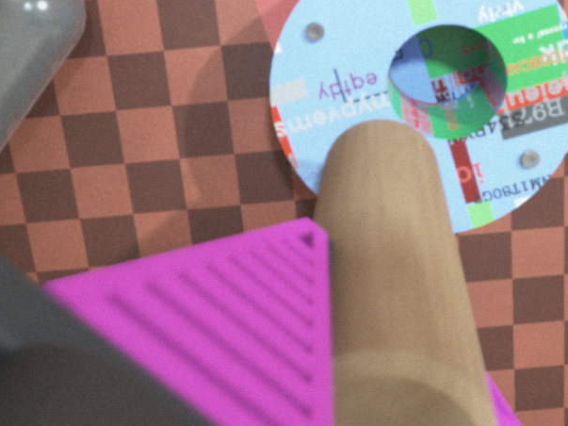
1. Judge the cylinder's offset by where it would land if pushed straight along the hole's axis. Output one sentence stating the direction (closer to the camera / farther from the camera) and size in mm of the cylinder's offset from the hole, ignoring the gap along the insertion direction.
The cylinder is 13.3 mm farther from the camera.
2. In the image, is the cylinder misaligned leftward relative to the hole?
Yes
